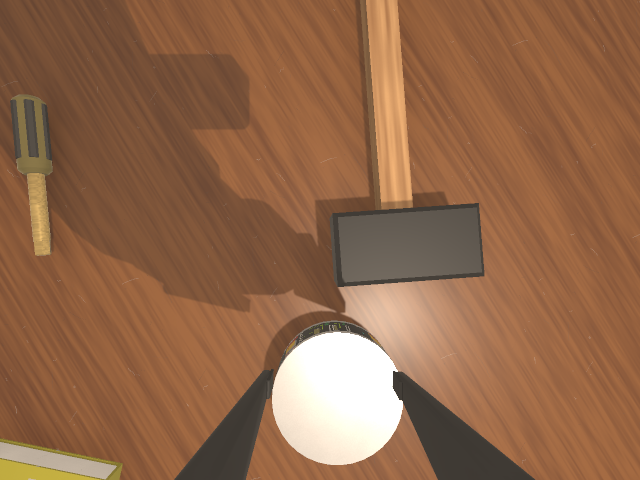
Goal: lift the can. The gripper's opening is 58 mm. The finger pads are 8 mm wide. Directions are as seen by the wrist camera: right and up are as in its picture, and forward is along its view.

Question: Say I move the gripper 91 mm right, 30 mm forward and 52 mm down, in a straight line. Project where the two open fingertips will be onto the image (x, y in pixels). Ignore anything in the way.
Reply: (438, 446) and (538, 447)

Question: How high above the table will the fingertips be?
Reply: 59 mm

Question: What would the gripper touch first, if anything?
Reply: Nothing
